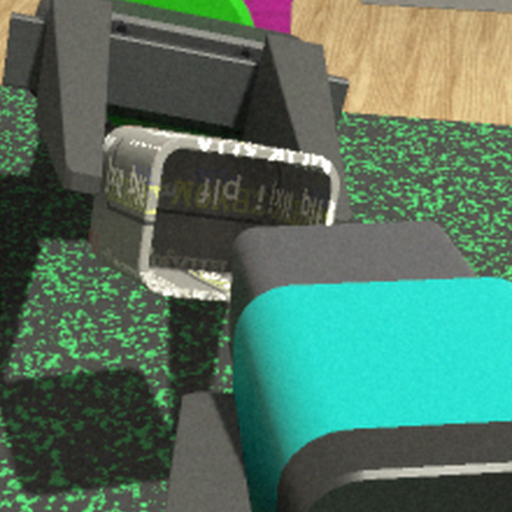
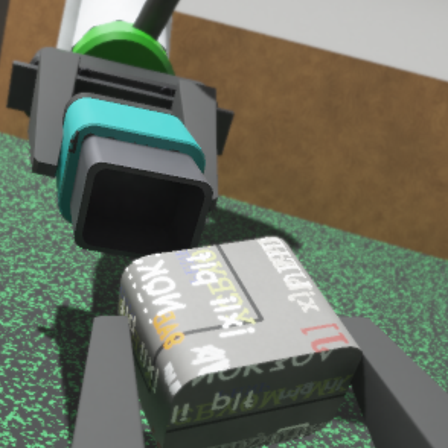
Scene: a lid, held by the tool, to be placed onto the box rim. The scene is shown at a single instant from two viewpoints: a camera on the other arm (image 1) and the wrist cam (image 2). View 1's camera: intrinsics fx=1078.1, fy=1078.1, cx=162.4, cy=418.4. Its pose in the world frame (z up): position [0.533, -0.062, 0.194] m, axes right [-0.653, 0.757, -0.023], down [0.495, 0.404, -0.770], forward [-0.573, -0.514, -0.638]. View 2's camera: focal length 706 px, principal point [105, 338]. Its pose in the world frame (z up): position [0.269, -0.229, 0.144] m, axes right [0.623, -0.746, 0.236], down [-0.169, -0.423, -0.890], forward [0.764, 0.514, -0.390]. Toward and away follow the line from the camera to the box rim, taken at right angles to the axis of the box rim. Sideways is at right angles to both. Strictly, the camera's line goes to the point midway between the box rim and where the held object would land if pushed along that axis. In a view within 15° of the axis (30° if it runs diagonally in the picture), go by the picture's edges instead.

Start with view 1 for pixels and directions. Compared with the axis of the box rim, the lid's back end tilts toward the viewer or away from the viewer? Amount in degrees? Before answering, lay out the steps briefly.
Leading end at [241, 226]
30 mm back along its center line: [181, 204]
If it were straight, that would be at [219, 164]
The difference has a component of 16.9 px away from the viewer
At about 4.66 px/mm, that's 16.9 / 4.66 = 3.6 mm
Its back end leans asin(3.6 / 30) = 7° that way, so its leading end points toward the viewer
So: 7 deg away

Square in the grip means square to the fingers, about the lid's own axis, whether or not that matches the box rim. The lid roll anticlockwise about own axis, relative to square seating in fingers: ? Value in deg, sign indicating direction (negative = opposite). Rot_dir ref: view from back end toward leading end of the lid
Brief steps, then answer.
Across its leading end, its midline runs from [229, 302] to [255, 146]
Square in the fingers, that would run from [226, 302] to [257, 147]
So it's rolled about 2° clockwise
So: -2

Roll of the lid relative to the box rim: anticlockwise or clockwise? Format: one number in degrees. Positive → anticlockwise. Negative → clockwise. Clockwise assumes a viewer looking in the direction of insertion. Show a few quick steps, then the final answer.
Across its leading end, its midline runs from [229, 302] to [255, 146]
Matched to the box rim, that would run from [244, 302] to [239, 146]
So it's rolled about 12° anticlockwise
So: 12
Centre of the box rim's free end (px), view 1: [334, 294]
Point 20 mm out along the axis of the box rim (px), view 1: [307, 238]
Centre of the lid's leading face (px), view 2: [199, 295]
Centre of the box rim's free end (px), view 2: [143, 216]
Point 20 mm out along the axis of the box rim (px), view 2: [154, 247]
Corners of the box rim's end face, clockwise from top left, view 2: [90, 159], [216, 184], [191, 267], [71, 247]
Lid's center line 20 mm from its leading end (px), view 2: [237, 365]
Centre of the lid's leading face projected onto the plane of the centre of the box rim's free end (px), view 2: [173, 235]
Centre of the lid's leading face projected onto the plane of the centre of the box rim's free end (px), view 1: [275, 317]

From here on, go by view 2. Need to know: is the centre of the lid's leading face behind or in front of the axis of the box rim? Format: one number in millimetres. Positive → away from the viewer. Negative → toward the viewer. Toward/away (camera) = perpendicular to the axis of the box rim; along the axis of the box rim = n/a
7.9

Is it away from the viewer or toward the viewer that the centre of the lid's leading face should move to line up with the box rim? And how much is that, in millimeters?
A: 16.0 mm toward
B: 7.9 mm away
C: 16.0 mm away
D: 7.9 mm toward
D

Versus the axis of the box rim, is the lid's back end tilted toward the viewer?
No
